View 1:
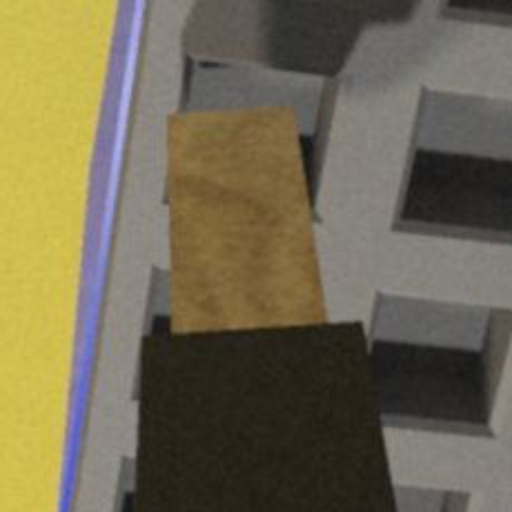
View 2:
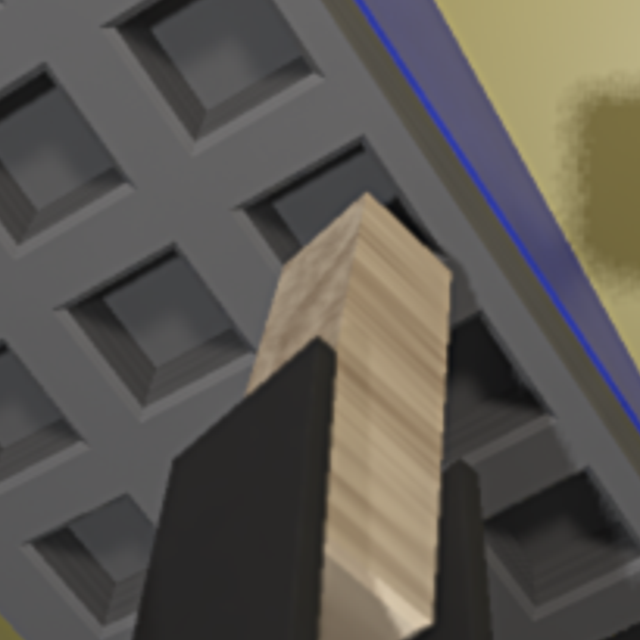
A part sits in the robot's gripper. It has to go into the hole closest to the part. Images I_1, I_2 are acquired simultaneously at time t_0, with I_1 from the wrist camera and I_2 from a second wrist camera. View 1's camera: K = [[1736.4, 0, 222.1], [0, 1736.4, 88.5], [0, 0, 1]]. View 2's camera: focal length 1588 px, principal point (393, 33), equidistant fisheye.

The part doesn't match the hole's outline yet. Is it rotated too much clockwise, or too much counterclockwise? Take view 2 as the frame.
It's rotated too much counterclockwise.

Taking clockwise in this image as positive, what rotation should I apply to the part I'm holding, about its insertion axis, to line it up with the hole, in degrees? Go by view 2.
+13°

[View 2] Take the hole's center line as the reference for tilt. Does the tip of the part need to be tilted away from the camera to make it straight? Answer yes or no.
no

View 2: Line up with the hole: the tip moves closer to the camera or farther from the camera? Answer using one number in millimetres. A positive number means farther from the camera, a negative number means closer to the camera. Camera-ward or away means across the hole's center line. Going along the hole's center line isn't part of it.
1.2

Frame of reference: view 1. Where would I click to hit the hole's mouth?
(256, 140)

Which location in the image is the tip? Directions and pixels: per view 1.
(233, 161)

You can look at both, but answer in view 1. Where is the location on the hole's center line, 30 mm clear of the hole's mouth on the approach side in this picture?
(272, 243)

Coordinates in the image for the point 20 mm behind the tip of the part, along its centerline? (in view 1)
(240, 240)

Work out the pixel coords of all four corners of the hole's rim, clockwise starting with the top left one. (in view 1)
(195, 63), (342, 82), (315, 213), (173, 196)

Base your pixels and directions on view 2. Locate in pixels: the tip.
(367, 266)

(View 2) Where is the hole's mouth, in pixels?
(338, 235)

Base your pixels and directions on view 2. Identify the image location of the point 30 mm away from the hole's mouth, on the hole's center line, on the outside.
(325, 333)

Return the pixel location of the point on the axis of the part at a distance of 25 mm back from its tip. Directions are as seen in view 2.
(353, 346)

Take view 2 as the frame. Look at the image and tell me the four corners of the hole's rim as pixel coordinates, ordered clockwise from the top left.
(241, 213), (360, 146), (435, 256), (318, 319)

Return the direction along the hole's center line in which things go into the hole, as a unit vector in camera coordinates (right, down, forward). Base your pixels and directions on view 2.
[0.03, -0.31, 0.95]

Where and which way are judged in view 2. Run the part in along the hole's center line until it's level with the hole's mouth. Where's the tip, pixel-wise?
(370, 231)

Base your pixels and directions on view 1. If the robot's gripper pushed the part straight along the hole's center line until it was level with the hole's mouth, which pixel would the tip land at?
(228, 124)

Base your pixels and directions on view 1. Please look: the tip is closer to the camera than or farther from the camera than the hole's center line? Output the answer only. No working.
closer
